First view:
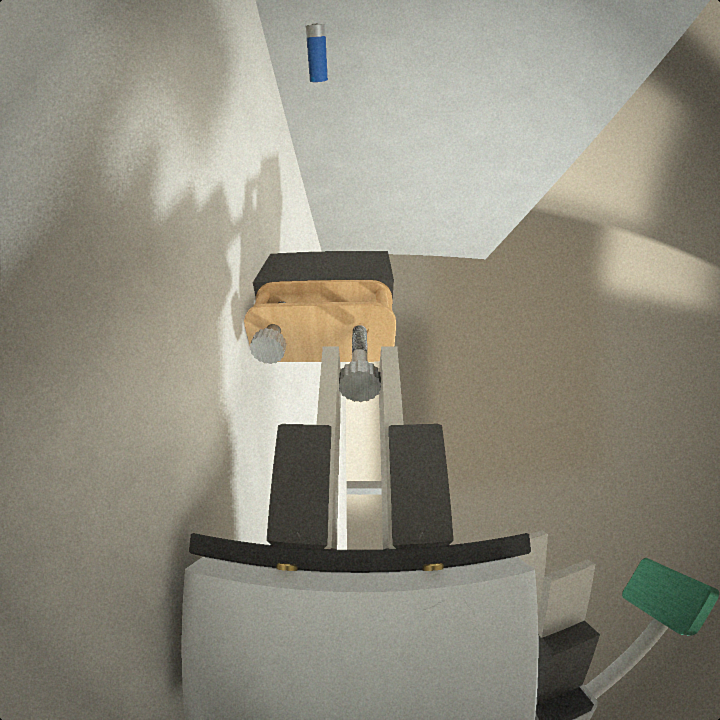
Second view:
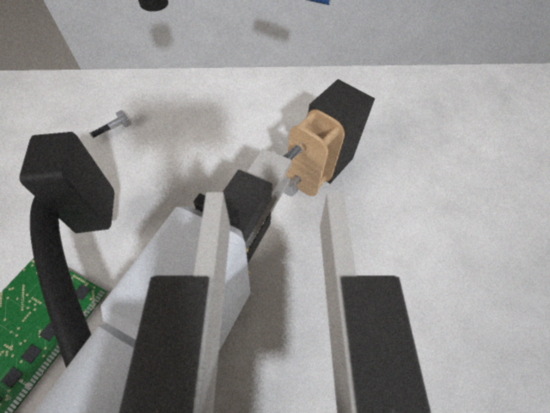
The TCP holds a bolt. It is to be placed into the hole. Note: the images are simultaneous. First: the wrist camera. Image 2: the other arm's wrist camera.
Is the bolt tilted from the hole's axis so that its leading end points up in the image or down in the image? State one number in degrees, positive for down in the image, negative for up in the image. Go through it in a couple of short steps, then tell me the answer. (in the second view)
Leading end at (298, 148)
10 mm back along its center line: (289, 156)
If it were straight, that would be at (289, 156)
The difference has a component of 0.6 px up in the image
At about 1.49 px/mm, that's 0.6 / 1.49 = 0.4 mm
Its tail end leans asin(0.4 / 10) = 2° that way, so its leading end points down in the image
=> 2

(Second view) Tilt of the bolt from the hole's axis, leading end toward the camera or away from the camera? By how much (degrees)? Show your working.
If it were straight, the bolt would be seen about 55° from end-on
It's seen about 56° from end-on
Its tail end leans 56 - 55 = 1° away from the camera, so its leading end points toward the camera
=> 1° toward

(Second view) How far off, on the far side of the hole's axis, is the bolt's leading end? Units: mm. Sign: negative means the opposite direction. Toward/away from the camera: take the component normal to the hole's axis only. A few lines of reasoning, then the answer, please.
The second view: leading end at (298, 148), hole at (302, 146)
The first view: leading end at (359, 330), hole at (361, 329)
Let g be the gap along the axis, d the offset away from the second view's camera, and s the offset downward in the second view
s ≈ -0.9 mm
In the second view it looks 2.8 mm out along the axis: 0.82 g + 0.58 d = 2.8
In the first view it looks -0.7 mm across the axis (right is positive): -0.91 d - 0.42 s = -0.7
Solving: g = 2.6 mm, d = 1.2 mm
=> 1.2
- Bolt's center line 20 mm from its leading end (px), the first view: (359, 361)
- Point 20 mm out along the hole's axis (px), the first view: (361, 361)
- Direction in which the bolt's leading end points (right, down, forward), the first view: [0.00, -0.63, 0.78]
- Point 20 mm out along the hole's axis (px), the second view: (284, 163)
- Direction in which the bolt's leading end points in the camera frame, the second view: [0.66, -0.63, 0.41]
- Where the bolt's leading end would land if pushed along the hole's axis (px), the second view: (301, 145)
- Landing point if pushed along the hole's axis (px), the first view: (359, 327)
